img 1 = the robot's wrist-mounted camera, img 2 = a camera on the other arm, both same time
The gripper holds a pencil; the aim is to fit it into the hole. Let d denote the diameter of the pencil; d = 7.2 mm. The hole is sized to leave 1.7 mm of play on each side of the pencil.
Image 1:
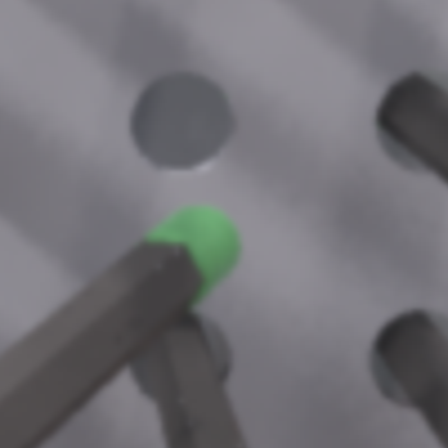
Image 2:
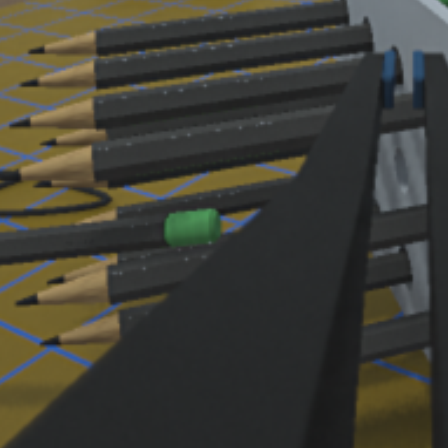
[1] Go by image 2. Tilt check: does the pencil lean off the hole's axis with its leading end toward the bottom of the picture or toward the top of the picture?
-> Down

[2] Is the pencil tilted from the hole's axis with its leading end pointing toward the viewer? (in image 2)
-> Yes

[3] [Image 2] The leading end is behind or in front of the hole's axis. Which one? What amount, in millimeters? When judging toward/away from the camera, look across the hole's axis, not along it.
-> 3 mm behind

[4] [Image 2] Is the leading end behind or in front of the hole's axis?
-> Behind

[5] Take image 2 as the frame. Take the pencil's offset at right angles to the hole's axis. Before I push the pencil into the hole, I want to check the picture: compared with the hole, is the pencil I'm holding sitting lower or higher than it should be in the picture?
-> lower

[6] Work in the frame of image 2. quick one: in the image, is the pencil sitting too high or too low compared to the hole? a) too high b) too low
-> b
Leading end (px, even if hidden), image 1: (204, 242)
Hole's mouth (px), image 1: (182, 123)
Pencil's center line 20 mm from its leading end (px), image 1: (132, 304)
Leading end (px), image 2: (218, 225)
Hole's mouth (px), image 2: (401, 170)
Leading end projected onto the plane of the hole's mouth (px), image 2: (401, 190)
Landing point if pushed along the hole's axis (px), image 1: (175, 176)
